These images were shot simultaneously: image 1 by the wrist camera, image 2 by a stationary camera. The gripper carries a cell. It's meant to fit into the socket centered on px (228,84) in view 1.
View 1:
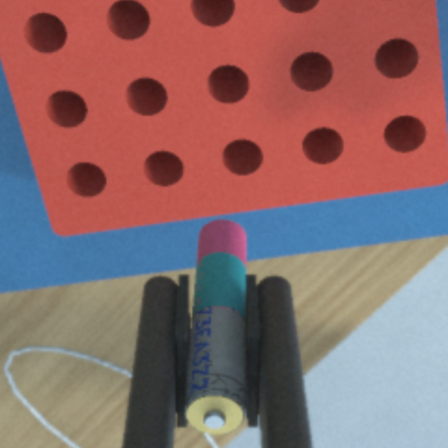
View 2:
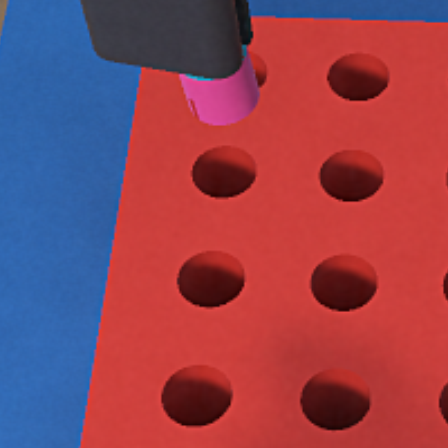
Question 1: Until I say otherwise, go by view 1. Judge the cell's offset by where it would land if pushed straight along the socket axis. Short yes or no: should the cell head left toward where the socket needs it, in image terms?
Yes

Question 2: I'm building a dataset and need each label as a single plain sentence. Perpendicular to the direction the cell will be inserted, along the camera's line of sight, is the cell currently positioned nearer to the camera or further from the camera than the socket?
It is positioned further from the camera.

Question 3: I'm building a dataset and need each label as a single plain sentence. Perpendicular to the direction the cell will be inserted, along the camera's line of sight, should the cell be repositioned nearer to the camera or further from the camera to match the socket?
It should be repositioned nearer to the camera.

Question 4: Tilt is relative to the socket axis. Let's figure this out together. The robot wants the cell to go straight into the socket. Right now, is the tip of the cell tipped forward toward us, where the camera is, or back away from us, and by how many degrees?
Forward toward us, 6 degrees.

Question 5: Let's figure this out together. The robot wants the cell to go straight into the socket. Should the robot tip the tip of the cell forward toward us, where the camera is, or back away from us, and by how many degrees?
Back away from us, 6 degrees.
